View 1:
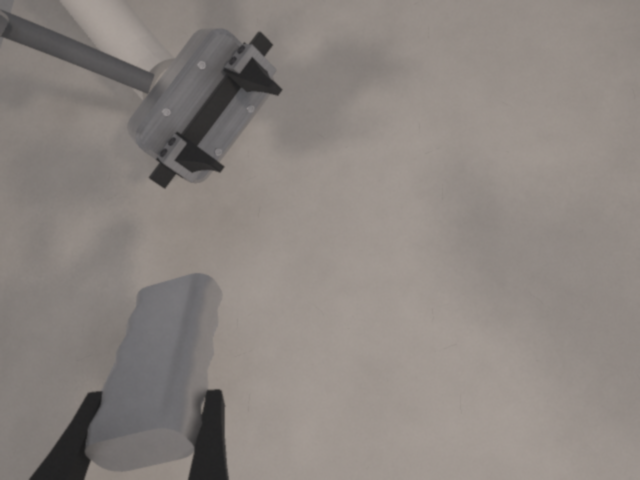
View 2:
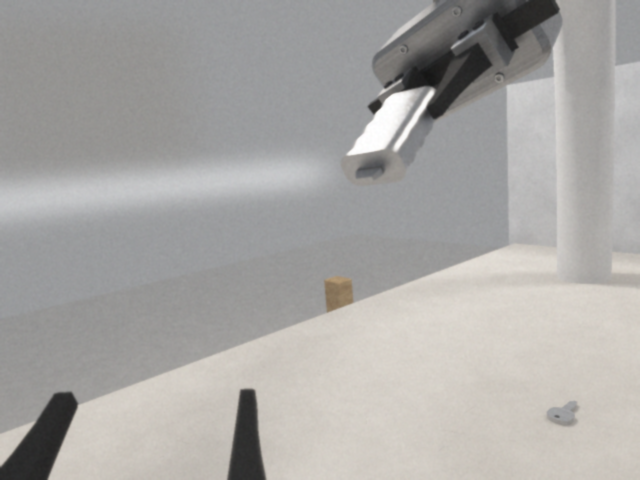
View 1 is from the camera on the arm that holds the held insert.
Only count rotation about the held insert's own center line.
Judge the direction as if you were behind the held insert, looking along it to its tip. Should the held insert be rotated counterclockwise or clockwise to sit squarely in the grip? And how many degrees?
Clockwise, 17.4°

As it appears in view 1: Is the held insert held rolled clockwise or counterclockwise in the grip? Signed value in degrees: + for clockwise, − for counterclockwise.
-17.4

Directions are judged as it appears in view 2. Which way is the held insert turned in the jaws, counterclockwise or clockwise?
Clockwise

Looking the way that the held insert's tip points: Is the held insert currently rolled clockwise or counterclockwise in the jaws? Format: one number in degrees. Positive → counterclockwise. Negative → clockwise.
17.4
